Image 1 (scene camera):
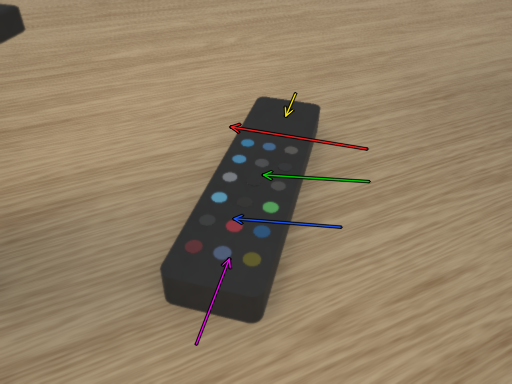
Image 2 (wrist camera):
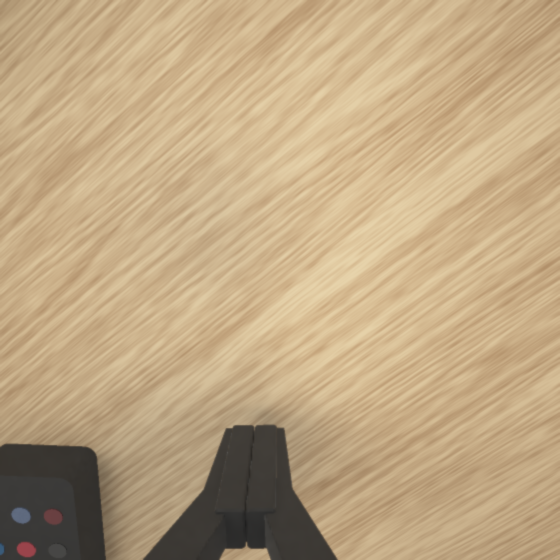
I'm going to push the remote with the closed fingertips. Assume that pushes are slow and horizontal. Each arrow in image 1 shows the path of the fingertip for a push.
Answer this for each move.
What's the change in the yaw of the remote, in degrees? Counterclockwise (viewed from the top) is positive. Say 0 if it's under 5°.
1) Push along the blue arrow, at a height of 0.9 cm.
-25
